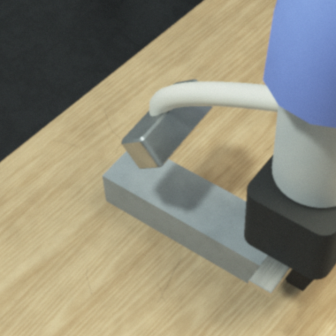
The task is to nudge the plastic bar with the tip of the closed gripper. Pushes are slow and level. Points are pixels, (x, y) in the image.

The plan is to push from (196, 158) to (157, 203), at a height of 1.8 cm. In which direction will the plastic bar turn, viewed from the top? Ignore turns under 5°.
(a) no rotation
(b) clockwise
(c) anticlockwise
c
